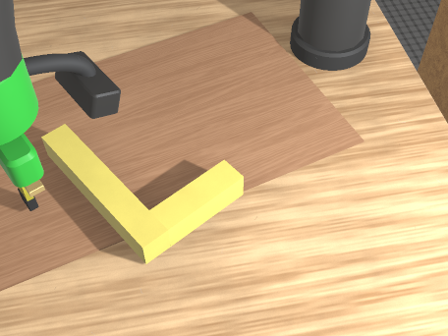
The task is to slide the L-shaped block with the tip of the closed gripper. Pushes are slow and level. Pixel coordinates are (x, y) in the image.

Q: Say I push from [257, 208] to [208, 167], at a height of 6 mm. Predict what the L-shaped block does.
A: It slides, and turns counterclockwise by about 25° (seen from above).
